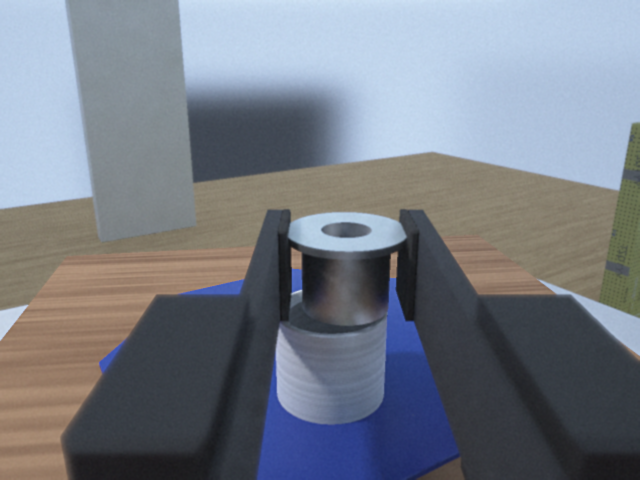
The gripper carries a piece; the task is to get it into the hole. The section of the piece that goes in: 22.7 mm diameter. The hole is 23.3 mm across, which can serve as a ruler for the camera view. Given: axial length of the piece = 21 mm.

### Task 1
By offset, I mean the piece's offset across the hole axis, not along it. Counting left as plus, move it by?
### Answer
4 mm

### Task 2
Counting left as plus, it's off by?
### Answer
-4 mm
